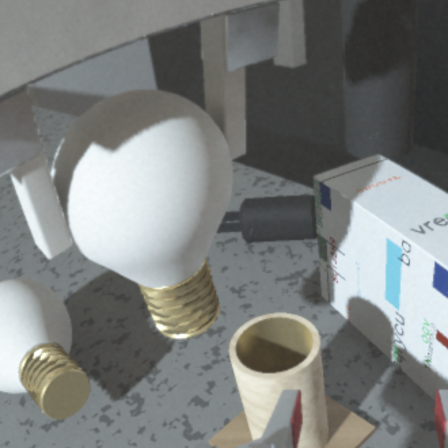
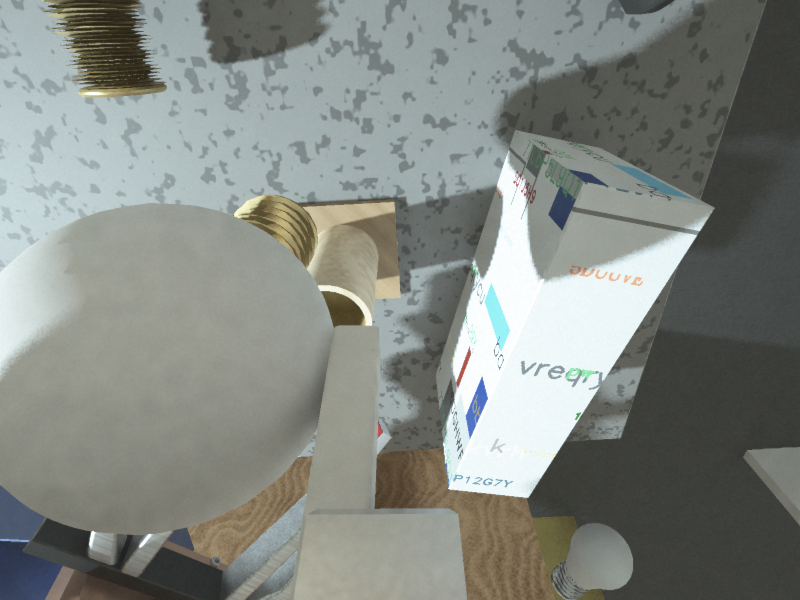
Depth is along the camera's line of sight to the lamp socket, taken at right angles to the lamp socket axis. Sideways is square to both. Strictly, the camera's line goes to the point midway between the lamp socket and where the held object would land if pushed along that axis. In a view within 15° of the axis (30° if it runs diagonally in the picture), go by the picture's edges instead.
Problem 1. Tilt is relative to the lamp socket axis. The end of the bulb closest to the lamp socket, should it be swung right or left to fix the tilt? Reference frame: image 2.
It should be swung left.

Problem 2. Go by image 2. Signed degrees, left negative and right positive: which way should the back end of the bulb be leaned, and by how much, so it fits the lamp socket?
+3°

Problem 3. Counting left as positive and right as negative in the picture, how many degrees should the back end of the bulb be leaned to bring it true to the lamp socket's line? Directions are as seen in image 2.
-3°

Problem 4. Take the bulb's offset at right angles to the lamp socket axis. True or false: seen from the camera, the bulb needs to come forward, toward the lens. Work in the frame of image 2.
False

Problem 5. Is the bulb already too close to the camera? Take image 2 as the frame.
Yes

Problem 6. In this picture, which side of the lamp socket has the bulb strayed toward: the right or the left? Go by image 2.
It has strayed toward the left.
